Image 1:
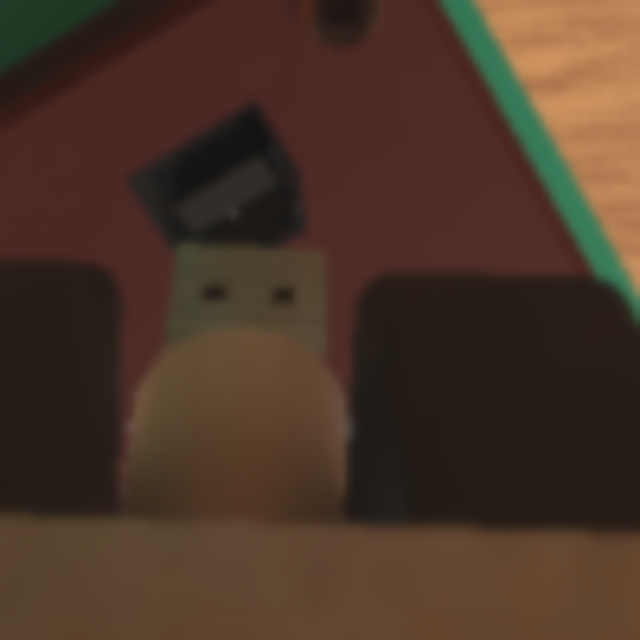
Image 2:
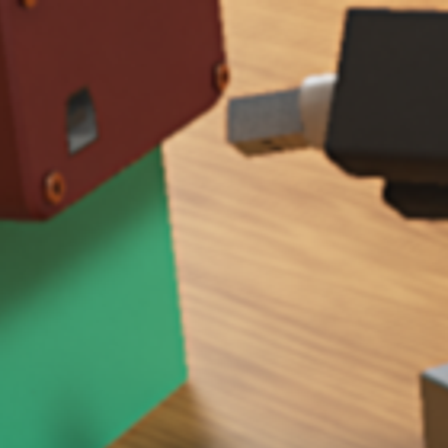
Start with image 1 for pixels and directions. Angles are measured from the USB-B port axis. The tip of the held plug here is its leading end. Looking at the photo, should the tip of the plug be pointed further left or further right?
It should be pointed further left.
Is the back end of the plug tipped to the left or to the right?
left
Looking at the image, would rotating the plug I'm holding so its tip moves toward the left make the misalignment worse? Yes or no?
No
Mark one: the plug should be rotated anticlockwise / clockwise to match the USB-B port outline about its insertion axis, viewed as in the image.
anticlockwise
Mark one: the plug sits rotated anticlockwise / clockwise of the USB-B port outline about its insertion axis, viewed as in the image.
clockwise
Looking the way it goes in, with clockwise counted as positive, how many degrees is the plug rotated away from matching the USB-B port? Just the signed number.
+33
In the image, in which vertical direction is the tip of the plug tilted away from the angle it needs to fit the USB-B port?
Up
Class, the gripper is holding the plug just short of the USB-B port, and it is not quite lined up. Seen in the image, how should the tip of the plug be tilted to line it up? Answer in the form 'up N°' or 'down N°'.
down 11°
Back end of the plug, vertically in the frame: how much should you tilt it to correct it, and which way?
11°, up
